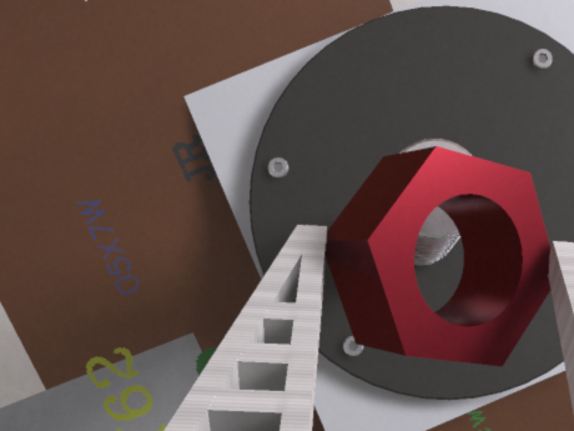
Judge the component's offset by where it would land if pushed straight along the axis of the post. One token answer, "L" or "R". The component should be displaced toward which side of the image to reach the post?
R
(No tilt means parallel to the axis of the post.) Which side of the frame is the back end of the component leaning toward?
Right
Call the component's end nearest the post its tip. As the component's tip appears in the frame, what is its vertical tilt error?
Tip tilted up
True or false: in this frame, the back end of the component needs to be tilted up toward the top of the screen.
True
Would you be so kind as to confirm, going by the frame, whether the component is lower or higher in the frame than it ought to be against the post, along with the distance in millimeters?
Lower, 15 mm
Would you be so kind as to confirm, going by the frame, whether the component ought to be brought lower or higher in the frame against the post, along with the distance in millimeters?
Higher, 15 mm
